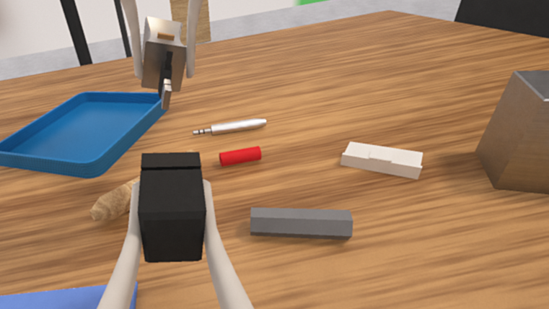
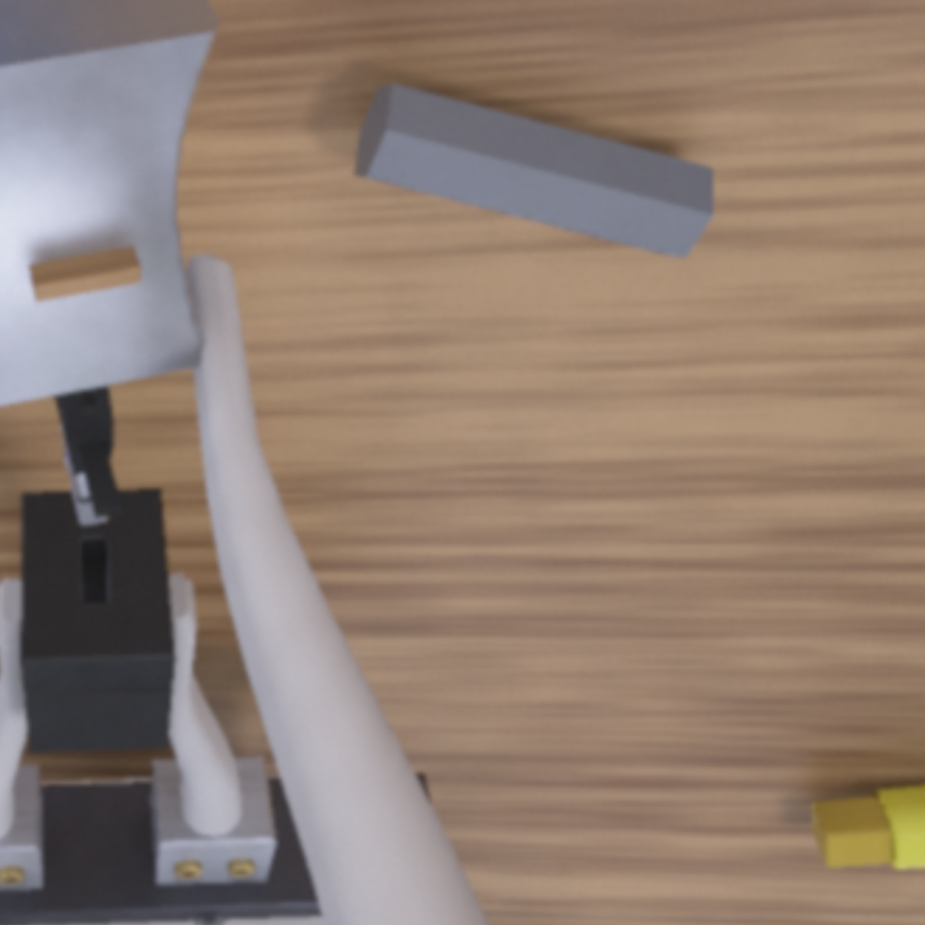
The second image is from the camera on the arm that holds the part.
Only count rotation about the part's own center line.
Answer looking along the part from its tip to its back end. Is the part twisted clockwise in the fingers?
yes
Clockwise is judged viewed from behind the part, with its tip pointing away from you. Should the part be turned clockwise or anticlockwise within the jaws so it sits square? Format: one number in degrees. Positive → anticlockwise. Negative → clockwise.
-10
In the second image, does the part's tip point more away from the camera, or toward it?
away
